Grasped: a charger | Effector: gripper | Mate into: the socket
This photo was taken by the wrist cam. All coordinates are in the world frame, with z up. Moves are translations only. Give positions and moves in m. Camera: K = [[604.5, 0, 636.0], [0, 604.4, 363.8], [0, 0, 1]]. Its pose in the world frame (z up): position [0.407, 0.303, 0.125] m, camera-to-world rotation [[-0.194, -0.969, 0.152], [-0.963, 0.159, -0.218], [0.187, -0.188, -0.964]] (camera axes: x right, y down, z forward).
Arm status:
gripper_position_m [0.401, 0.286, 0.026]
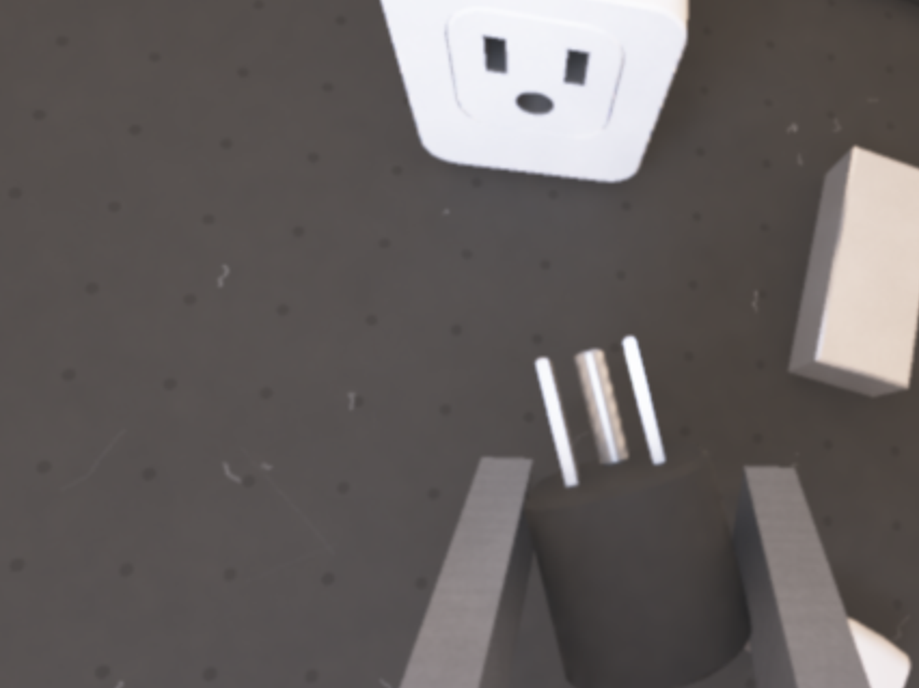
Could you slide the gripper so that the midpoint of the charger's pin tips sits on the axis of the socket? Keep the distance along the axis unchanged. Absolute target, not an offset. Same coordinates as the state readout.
[0.403, 0.296, 0.025]
